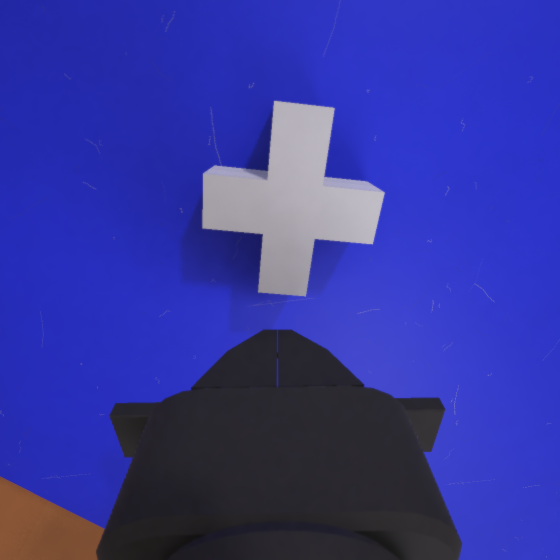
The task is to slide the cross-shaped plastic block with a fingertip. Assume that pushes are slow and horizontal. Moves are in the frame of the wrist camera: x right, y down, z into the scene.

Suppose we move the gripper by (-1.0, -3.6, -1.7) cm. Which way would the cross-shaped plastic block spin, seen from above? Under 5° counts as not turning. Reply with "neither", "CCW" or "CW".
CW

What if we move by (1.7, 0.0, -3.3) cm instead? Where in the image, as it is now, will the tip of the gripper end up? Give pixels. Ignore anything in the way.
(320, 348)

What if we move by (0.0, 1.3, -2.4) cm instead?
(276, 374)

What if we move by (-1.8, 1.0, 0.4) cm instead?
(241, 353)

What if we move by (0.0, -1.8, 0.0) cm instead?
(277, 297)

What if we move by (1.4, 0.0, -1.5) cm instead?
(307, 339)

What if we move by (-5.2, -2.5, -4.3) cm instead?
(129, 284)
